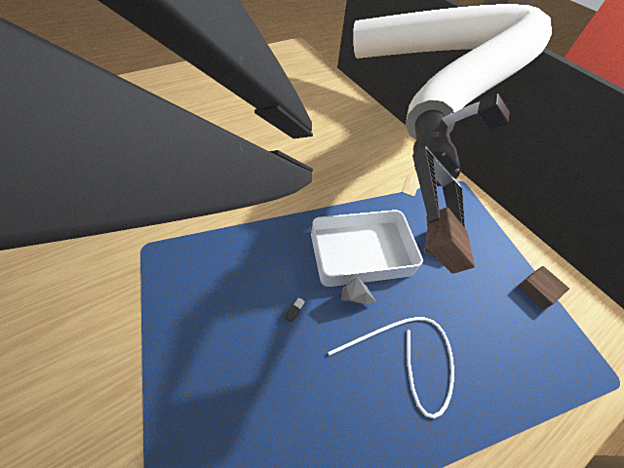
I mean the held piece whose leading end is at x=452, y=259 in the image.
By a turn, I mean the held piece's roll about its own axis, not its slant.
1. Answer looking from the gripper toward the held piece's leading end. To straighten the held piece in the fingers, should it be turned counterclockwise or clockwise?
clockwise

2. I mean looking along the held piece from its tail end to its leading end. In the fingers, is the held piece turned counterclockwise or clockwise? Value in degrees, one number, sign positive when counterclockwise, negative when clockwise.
+4.0

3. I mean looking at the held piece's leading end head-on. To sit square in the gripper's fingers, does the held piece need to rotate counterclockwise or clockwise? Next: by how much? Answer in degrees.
counterclockwise, 4.0 degrees
